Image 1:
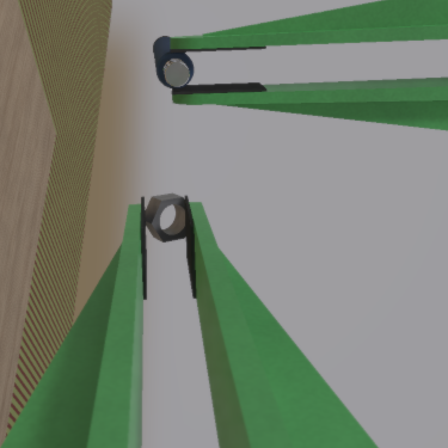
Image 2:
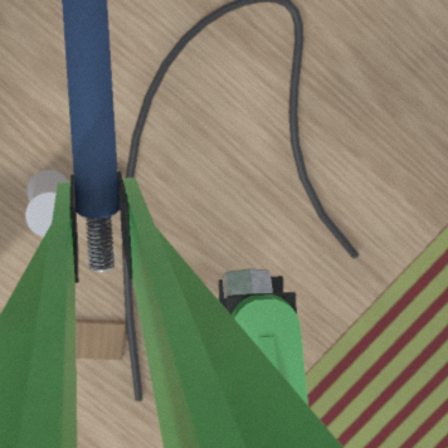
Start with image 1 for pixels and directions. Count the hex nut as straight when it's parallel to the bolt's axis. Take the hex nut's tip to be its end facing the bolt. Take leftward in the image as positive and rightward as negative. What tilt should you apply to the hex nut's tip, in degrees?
-27.5°

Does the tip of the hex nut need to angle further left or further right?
Further right

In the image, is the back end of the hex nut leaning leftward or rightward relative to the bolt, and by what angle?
Rightward, 27.5°

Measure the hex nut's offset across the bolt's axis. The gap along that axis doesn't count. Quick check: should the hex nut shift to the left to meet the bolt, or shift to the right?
It should shift to the right.

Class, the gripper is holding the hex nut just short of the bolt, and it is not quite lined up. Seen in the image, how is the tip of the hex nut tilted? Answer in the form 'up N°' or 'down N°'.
down 2.6°

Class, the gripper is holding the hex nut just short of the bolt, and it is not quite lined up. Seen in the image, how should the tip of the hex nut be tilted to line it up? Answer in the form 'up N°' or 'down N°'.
up 2.6°

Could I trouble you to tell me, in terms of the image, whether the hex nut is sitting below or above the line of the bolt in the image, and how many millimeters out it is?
Below, 32.1 mm
